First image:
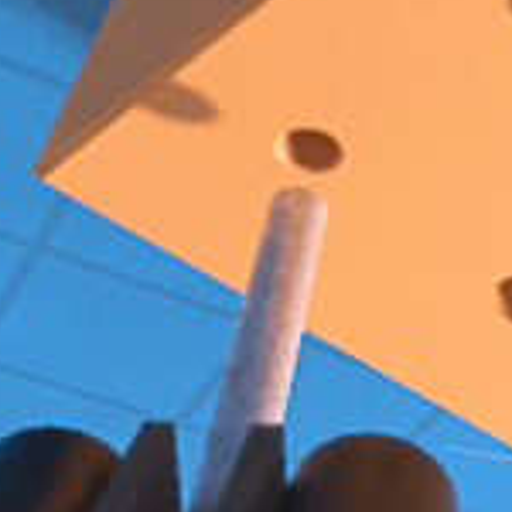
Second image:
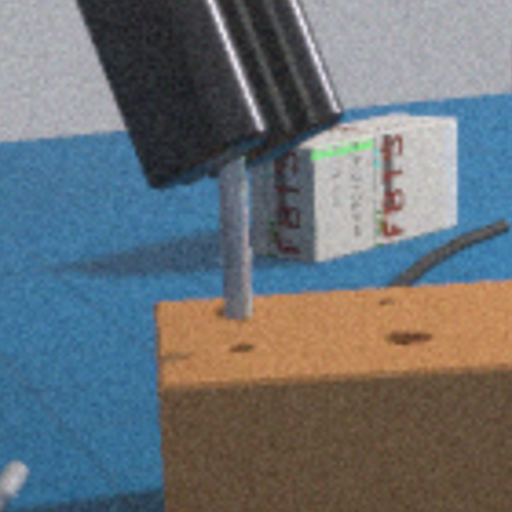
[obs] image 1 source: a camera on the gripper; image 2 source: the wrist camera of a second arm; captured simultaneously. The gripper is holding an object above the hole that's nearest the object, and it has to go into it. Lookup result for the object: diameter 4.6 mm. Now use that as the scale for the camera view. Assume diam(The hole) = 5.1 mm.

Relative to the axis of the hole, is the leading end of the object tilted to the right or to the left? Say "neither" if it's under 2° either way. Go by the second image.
neither
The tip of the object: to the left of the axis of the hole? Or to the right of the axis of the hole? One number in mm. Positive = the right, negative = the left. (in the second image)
0
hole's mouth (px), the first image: [309, 151]
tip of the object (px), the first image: [300, 199]
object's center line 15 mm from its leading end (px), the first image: [258, 373]
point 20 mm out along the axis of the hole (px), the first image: [255, 374]
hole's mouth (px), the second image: [238, 348]
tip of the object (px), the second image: [238, 319]
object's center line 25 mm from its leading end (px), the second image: [231, 167]
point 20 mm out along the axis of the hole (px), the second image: [233, 228]
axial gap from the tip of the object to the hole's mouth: 5 mm
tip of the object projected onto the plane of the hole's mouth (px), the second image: [240, 348]
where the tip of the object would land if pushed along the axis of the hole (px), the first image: [311, 153]
